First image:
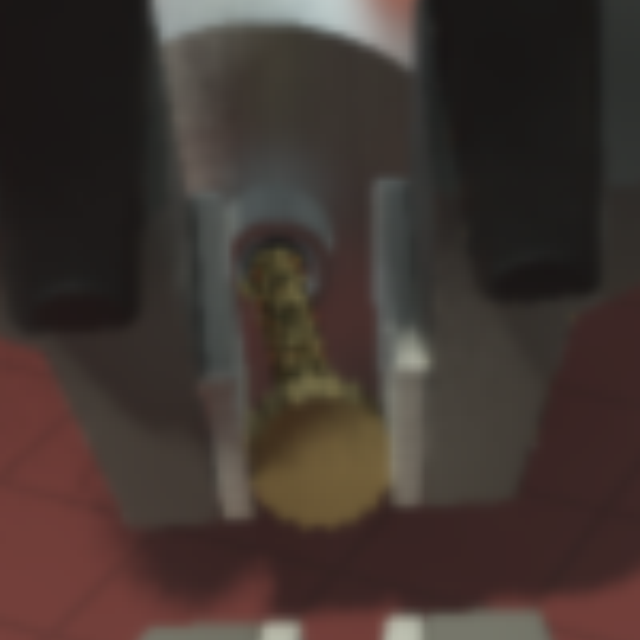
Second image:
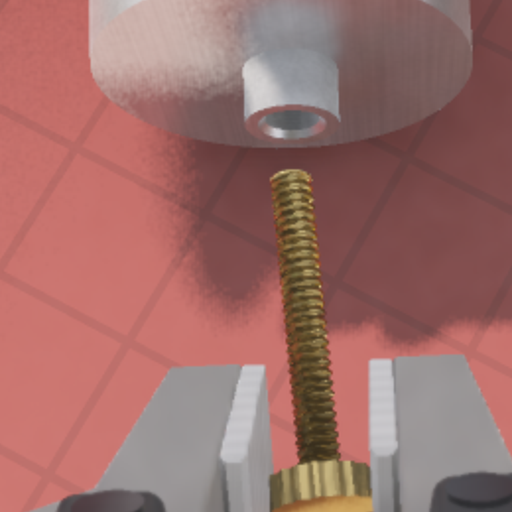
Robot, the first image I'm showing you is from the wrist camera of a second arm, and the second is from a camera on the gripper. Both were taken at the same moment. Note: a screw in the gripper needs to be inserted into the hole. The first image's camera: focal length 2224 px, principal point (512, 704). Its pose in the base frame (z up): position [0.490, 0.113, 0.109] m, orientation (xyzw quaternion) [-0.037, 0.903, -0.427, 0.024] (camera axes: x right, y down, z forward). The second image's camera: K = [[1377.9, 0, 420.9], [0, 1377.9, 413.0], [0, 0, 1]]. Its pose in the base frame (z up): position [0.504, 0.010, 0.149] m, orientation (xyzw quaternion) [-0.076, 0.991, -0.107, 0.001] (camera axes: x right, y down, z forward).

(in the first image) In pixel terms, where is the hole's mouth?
(277, 271)
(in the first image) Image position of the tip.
(275, 271)
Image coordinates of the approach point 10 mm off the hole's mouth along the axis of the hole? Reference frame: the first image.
(281, 334)
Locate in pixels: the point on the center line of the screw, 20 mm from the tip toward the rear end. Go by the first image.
(302, 382)
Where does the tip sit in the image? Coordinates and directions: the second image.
(290, 178)
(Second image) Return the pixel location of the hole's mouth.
(292, 124)
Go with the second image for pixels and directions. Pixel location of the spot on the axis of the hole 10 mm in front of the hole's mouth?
(295, 221)
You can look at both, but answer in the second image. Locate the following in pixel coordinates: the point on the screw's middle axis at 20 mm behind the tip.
(310, 377)
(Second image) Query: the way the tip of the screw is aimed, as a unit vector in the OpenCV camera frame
[-0.12, -0.94, 0.31]
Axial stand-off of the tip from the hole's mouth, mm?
7.1 mm
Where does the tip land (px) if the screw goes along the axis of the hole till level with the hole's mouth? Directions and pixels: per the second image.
(288, 108)
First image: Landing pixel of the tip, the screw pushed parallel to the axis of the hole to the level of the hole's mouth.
(272, 228)
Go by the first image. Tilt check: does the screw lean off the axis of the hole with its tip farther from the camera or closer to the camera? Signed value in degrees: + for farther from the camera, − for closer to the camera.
6
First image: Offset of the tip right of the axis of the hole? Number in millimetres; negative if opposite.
-0.1
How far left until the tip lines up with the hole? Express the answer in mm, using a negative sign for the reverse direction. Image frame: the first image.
-0.1
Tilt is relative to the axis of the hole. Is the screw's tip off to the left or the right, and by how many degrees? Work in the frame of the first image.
The left, 4°
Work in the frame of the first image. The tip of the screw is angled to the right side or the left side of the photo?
It is angled to the left side.
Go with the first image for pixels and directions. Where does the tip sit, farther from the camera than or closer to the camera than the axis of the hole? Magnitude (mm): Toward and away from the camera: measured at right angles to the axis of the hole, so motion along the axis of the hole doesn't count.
3.8 mm closer
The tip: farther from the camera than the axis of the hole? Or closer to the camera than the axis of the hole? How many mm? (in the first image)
3.8 mm closer
